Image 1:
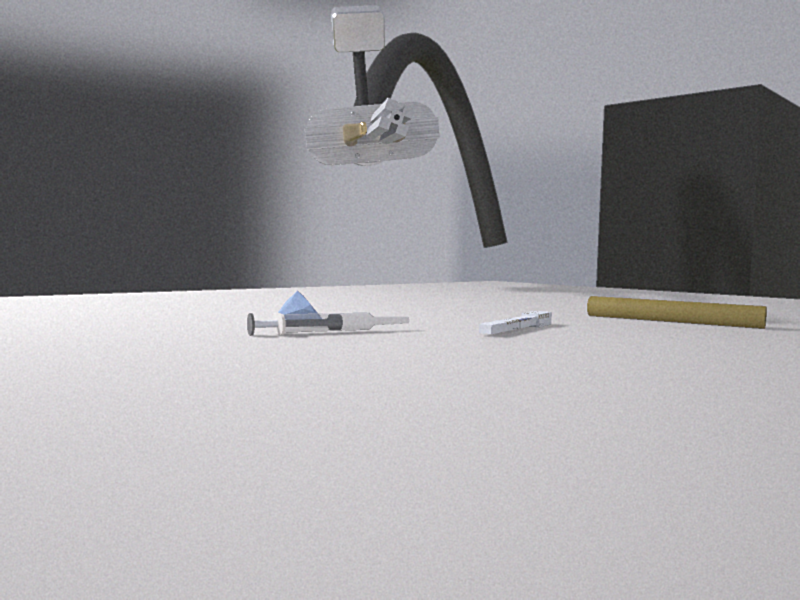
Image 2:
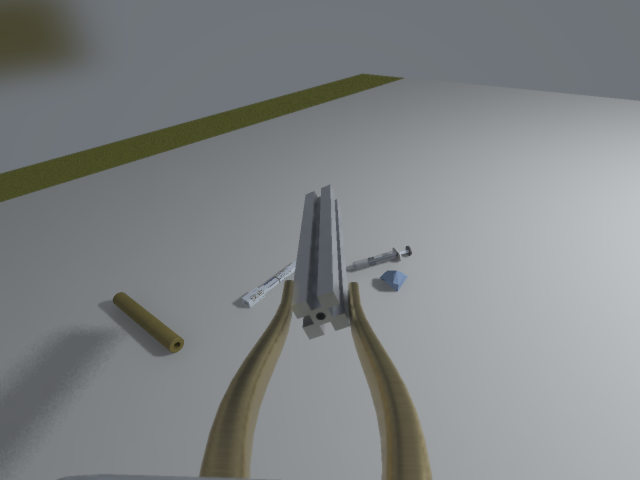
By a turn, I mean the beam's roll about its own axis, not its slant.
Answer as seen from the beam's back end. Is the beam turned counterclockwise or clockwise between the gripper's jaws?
counterclockwise
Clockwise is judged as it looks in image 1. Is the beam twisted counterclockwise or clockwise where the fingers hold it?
clockwise
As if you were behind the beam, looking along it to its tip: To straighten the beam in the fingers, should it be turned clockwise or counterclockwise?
clockwise
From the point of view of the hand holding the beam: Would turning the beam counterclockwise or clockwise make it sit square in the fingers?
clockwise
